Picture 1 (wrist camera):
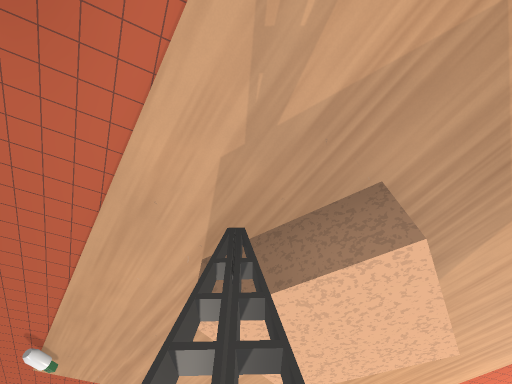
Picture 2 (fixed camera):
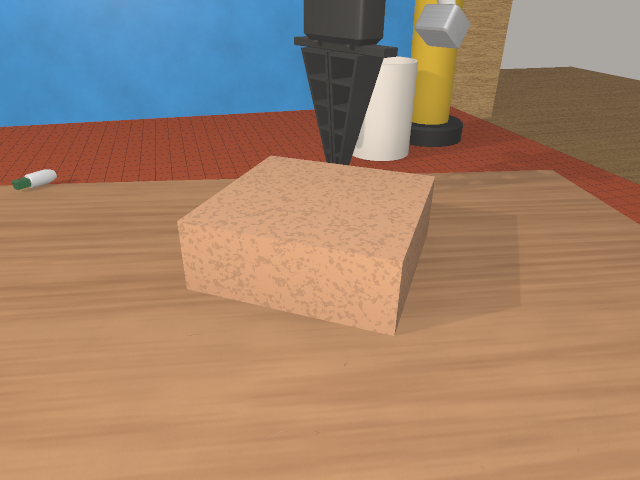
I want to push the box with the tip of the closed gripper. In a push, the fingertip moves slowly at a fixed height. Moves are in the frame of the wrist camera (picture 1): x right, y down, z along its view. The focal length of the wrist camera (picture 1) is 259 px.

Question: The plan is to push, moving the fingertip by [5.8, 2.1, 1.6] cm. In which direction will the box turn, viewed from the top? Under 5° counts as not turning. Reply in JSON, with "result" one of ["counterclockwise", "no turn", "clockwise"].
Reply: {"result": "clockwise"}
